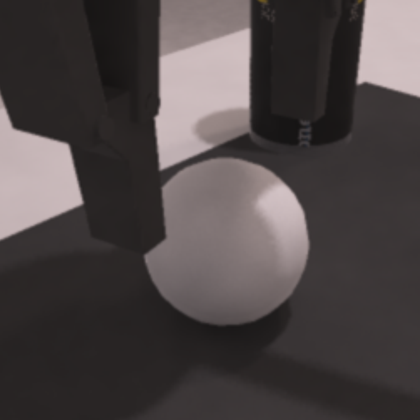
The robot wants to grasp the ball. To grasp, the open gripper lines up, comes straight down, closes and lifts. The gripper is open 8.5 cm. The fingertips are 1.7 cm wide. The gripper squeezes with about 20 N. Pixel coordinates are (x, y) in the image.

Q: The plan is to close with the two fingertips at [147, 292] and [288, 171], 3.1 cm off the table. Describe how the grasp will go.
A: It's held firmly, and lifts cleanly.
